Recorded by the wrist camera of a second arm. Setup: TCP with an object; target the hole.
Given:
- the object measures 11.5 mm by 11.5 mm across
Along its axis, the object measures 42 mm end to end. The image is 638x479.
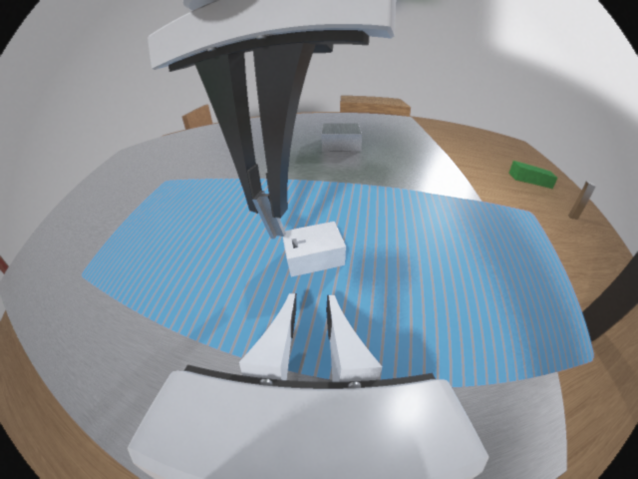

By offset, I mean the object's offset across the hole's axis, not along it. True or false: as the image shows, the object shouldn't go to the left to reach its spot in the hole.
True

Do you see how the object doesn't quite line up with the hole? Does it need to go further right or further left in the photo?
It needs to go further right.

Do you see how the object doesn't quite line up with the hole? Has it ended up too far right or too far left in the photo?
It's ended up too far left.

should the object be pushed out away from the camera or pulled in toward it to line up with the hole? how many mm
pulled in toward the camera, 4.6 mm

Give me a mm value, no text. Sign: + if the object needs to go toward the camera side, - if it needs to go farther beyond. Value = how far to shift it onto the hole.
4.6

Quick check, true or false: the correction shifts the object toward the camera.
True

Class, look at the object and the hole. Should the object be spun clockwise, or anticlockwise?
anticlockwise

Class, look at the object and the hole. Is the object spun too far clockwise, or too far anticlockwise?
clockwise

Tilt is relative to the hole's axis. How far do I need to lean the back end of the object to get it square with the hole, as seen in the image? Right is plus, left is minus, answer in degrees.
9°

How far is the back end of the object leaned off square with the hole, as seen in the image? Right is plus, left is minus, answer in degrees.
-9°

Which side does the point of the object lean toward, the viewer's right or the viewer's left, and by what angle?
The viewer's right, 9°
